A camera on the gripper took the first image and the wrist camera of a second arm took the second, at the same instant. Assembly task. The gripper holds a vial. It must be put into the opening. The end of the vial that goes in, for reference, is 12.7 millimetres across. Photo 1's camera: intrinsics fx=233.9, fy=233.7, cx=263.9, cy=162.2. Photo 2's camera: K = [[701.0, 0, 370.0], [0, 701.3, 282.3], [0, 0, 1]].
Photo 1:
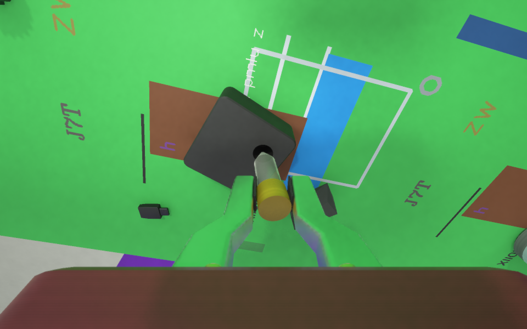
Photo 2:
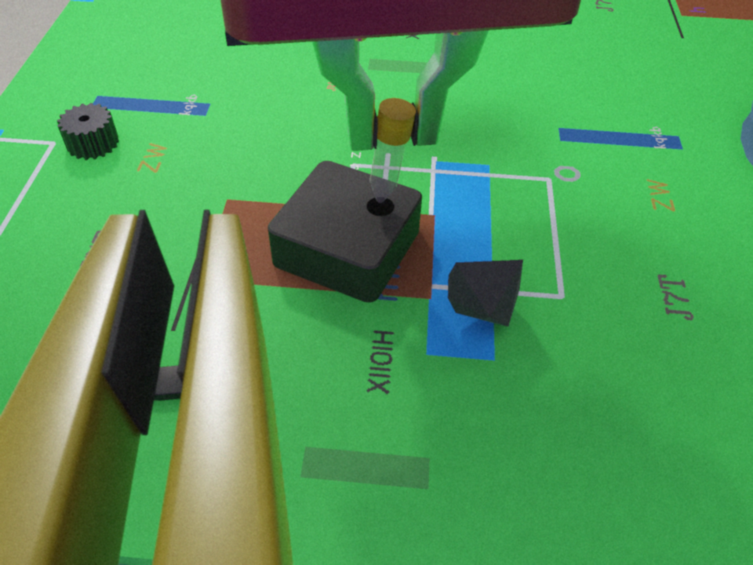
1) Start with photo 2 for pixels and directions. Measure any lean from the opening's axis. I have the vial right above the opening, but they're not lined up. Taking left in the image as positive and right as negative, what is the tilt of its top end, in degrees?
-6°
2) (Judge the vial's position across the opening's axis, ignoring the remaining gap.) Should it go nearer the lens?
Yes
